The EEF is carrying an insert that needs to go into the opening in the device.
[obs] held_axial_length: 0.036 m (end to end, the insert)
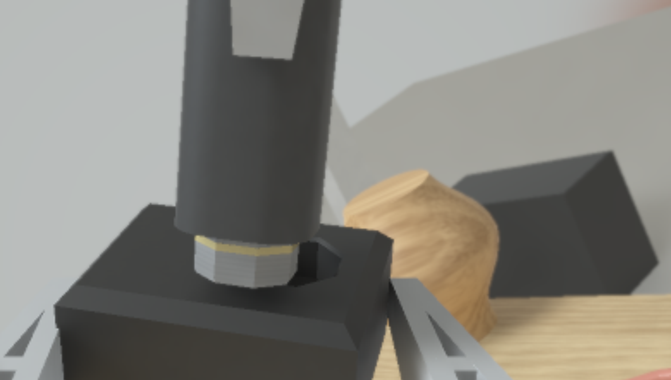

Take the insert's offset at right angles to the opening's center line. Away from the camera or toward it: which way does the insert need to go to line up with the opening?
away

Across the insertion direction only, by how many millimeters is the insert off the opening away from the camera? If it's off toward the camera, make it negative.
-7.3 mm

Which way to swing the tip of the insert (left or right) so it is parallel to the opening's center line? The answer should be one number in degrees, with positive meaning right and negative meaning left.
4

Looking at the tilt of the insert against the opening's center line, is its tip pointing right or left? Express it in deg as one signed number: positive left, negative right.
4

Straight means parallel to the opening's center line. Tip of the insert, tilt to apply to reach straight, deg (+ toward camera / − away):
-12°

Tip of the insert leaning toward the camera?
Yes

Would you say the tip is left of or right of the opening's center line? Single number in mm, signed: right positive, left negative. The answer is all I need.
-4.8

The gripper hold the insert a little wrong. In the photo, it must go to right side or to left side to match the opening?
Right side

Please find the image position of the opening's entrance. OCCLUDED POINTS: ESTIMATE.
[286, 258]

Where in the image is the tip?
[245, 273]

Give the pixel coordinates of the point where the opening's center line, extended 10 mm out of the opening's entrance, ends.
[288, 181]

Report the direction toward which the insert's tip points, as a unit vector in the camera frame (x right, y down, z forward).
[-0.07, 0.97, 0.25]

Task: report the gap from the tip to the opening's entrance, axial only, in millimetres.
1.7

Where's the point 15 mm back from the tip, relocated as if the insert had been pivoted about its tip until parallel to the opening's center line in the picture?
[246, 149]
